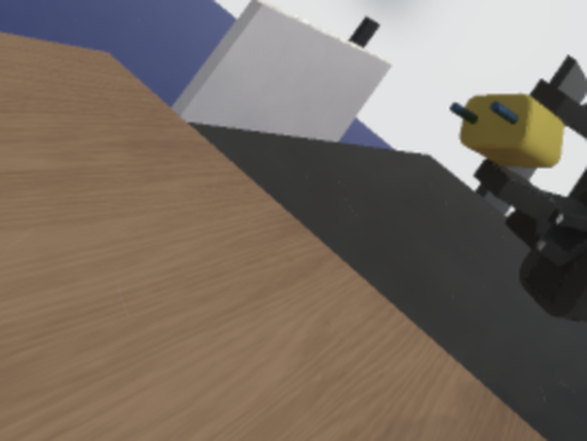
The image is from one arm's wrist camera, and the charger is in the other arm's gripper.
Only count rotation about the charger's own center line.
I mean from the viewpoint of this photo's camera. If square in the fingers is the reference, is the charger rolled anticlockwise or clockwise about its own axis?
Anticlockwise

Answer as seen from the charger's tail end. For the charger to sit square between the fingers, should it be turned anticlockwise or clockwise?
Anticlockwise

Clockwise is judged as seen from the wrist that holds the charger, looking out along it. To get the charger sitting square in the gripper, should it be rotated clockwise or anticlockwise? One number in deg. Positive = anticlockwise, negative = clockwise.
+32

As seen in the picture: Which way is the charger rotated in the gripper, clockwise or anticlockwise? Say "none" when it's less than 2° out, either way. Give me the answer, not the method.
Anticlockwise
